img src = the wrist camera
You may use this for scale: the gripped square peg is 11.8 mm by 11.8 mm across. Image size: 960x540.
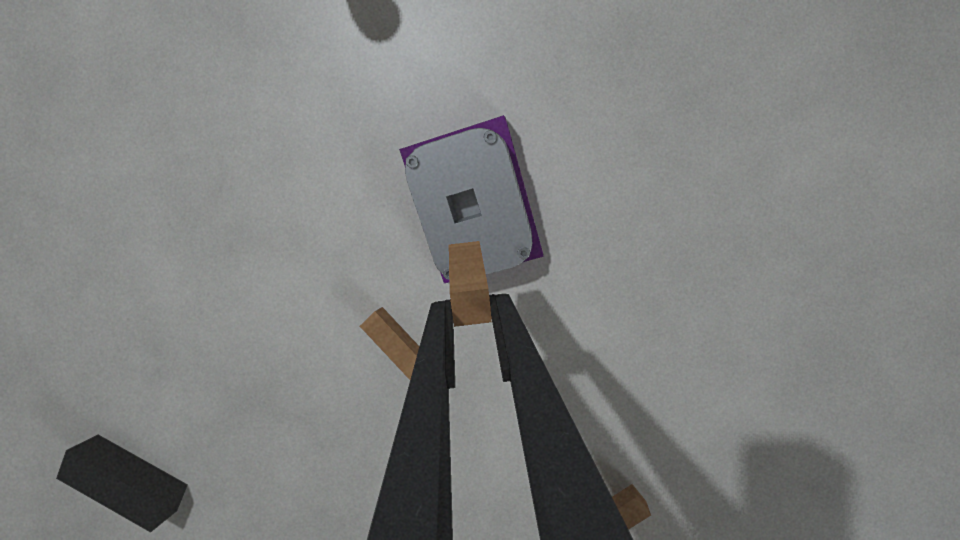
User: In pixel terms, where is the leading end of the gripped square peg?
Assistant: (465, 256)
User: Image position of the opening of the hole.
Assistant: (463, 206)
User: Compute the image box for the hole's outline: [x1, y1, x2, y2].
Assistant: [446, 188, 481, 223]
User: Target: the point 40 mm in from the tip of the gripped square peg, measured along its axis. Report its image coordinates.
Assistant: (470, 306)
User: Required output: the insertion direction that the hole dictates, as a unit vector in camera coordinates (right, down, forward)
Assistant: [0.09, -0.26, 0.96]
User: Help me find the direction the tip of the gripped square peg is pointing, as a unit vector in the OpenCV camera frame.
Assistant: [-0.07, -0.40, 0.91]
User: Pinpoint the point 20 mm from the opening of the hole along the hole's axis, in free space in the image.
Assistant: (457, 212)
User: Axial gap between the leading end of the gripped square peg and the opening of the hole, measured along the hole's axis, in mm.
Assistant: Can't tell exactly from nearly end-on: about 30 to 53 mm. A look from the side would help.
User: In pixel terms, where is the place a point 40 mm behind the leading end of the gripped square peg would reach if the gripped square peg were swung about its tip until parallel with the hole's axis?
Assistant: (449, 287)
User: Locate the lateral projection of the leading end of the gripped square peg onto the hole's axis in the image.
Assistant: (452, 218)
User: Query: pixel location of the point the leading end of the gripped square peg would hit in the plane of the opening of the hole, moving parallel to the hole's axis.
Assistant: (475, 238)
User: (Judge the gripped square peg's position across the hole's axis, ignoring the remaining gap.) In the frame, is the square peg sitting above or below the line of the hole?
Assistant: Below
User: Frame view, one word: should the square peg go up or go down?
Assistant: up
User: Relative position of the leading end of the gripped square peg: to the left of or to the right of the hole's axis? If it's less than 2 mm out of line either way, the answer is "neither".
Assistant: right
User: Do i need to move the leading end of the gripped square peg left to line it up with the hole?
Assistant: yes
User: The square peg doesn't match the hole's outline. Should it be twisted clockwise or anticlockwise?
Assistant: anticlockwise
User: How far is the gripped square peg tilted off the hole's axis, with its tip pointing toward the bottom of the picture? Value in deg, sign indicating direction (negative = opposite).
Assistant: -8.8
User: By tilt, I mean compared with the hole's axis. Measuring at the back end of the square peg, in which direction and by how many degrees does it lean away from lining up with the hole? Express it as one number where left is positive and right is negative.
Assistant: -9.0°
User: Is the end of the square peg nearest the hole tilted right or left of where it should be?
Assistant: left
